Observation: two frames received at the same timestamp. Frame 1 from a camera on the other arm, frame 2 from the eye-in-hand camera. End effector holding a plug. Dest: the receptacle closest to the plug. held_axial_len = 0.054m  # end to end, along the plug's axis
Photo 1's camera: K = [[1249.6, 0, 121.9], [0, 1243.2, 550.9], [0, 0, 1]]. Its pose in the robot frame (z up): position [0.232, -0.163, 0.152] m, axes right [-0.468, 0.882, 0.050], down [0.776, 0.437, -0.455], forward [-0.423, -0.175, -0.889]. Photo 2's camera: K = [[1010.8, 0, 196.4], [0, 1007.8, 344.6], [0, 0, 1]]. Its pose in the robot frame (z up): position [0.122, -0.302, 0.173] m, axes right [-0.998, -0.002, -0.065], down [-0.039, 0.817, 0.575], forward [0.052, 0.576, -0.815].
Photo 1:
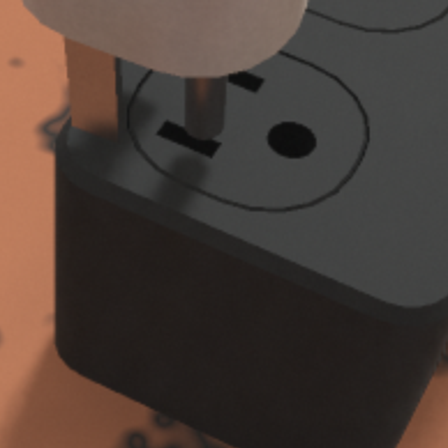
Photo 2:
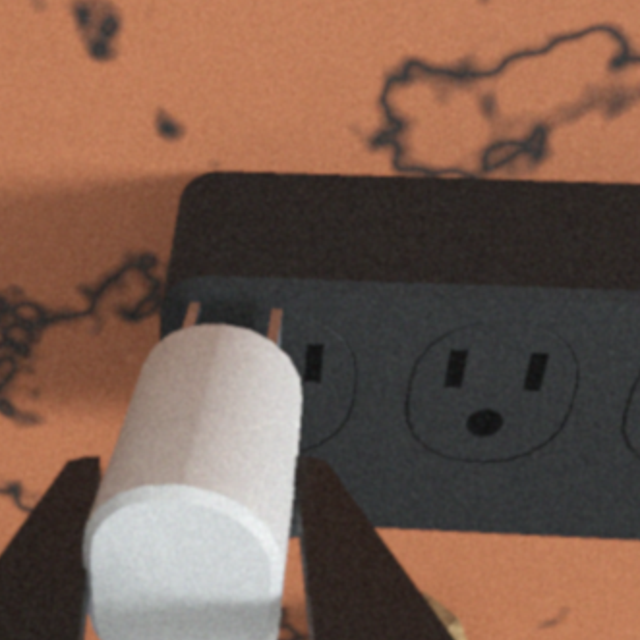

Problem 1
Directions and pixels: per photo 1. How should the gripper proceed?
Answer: Swing the plug's tail end 4° to the right and 4° away from the viewer, pivoting on its tip. Move the plug 10.8 mm to the right and 2.9 mm away from the viewer. Then guide it straight in.
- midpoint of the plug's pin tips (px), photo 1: [160, 110]
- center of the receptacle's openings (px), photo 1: [248, 122]
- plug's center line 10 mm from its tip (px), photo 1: [160, 46]
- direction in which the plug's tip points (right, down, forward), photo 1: [0.03, 0.41, 0.91]
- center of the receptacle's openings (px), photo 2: [273, 386]
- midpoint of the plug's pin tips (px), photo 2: [235, 349]
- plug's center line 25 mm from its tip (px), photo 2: [213, 445]
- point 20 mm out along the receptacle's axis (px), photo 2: [272, 467]
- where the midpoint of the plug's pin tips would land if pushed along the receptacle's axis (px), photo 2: [235, 340]
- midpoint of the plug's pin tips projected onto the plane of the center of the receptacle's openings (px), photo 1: [158, 127]
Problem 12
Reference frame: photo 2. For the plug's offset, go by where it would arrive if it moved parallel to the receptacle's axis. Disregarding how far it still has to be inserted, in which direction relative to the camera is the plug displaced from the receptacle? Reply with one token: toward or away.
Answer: toward
